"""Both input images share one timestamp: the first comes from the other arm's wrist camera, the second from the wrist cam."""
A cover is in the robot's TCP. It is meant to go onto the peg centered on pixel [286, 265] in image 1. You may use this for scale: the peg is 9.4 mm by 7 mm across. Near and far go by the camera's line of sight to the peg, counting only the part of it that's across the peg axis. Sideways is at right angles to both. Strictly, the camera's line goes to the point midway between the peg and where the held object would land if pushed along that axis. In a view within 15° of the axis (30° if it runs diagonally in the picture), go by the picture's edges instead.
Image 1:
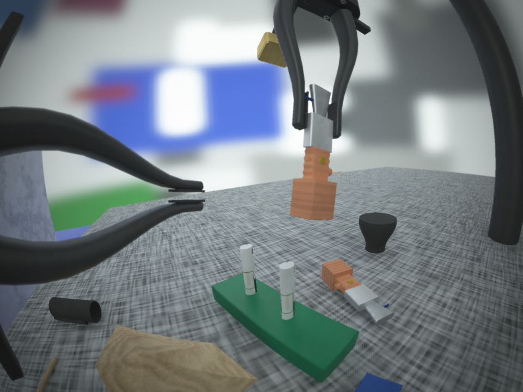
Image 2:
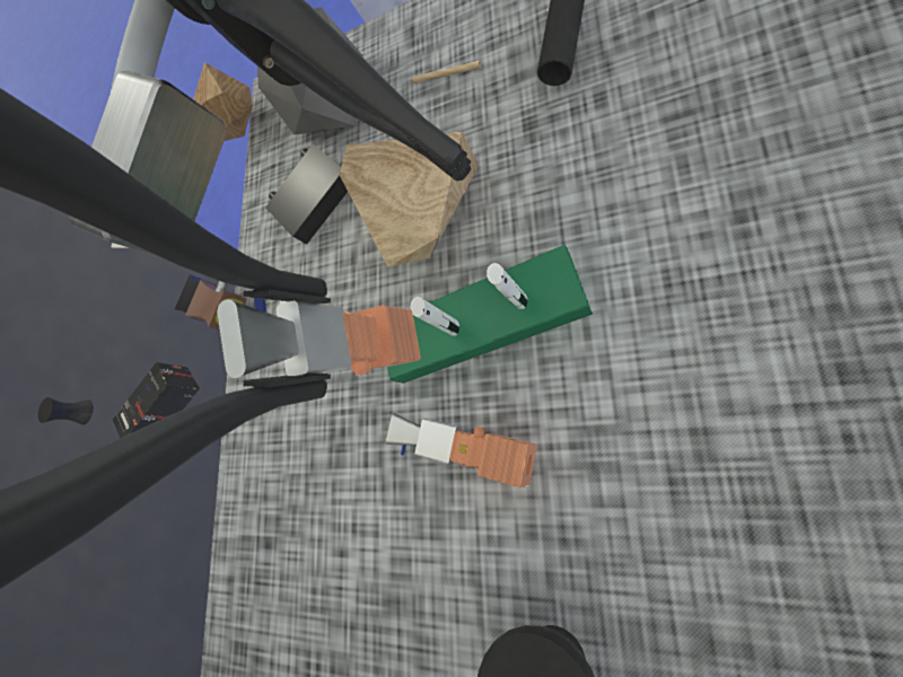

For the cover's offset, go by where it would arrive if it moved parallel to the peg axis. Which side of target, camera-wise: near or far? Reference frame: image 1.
Far.
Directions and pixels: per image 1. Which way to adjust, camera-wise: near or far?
Near.
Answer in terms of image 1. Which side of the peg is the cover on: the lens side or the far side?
the far side
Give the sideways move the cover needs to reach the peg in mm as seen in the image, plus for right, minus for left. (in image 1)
-14.0 mm
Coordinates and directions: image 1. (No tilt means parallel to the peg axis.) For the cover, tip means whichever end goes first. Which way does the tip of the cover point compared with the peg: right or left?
Left
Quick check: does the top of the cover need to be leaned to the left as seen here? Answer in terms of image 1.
Yes.
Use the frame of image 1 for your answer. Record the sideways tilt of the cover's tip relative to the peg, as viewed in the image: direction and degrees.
Left, 8°
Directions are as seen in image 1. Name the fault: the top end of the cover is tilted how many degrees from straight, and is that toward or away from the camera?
10 degrees away from the camera
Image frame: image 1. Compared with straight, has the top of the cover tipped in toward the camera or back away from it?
It has tipped 10 degrees back away from the camera.
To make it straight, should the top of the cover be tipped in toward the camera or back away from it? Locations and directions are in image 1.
It should be tipped 10 degrees in toward the camera.
